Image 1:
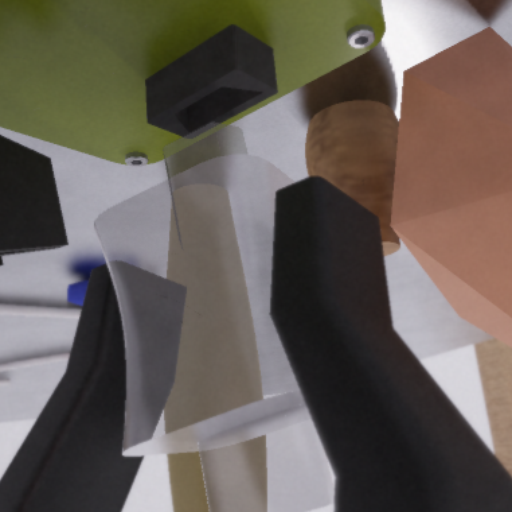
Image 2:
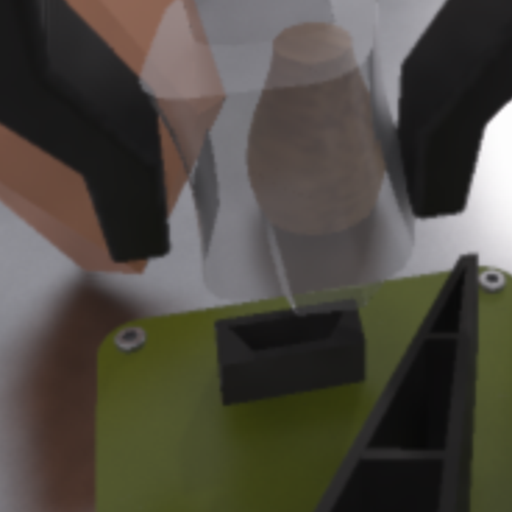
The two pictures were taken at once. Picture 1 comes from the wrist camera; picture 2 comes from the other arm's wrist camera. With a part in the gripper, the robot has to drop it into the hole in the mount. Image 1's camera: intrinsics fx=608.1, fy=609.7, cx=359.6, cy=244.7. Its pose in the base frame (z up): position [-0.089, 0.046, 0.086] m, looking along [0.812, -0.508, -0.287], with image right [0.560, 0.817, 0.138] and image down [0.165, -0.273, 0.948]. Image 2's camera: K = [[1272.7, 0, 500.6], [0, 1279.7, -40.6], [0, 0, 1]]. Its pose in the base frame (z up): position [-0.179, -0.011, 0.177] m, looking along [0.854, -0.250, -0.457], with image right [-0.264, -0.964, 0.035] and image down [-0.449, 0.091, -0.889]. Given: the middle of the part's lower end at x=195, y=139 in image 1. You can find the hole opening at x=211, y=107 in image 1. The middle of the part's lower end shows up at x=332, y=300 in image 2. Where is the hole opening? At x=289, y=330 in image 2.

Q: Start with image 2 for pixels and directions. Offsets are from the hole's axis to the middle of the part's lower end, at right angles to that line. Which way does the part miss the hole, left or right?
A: right
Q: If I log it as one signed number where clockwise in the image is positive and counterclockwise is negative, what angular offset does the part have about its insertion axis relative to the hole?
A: 13.9°
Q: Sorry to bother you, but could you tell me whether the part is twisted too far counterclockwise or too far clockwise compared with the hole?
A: Clockwise
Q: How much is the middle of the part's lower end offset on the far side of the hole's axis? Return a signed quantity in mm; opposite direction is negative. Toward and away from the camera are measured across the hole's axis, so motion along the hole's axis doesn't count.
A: 3.6
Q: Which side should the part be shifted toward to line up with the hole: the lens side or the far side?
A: the lens side
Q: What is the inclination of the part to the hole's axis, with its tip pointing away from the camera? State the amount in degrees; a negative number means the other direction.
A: 0.9
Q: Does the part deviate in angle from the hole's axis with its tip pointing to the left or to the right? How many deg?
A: right, 9.3°
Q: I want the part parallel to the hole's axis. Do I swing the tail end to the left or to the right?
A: right
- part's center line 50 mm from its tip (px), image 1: x=250, y=403
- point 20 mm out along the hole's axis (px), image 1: x=219, y=212
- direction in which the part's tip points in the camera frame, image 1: [-0.27, -0.89, 0.36]
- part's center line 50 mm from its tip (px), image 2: x=268, y=47
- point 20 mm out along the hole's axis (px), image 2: x=284, y=232
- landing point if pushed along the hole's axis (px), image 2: x=333, y=311
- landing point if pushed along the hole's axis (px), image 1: x=194, y=128
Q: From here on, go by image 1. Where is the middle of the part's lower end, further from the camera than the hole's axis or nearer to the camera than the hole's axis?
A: further
